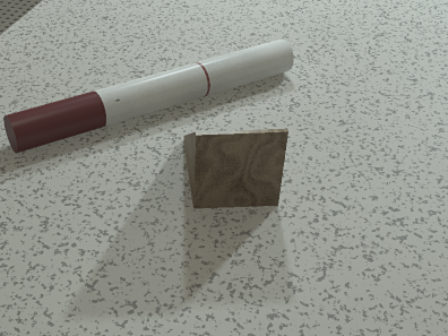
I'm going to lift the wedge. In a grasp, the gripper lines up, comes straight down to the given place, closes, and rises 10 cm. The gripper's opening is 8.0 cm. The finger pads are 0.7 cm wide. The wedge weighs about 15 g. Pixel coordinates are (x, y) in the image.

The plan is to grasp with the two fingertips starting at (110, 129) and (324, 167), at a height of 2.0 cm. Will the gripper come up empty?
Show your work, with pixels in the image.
Way in: clear.
The fingers overlap it by 1.3 cm from their tips.
Width at the pads: 3.4 cm
Once gripped, the pads press on it about 10° from head-on.
Weight: about 15 g
Center of mass: (231, 157), 1.0 cm horizontally from the middle of where it's gripped
The pads can hold that.
Answer: No.
